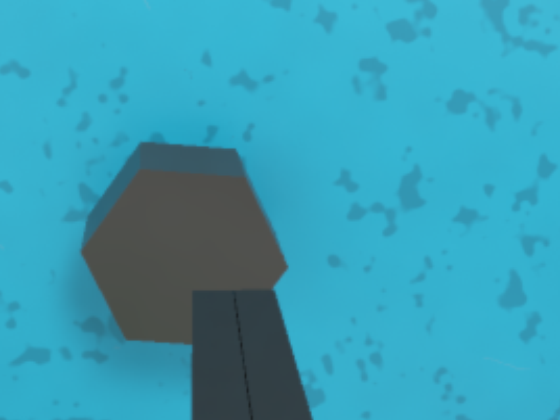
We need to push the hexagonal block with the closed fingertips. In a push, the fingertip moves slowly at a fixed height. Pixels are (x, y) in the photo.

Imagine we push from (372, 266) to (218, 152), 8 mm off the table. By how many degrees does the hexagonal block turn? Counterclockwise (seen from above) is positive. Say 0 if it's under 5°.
35
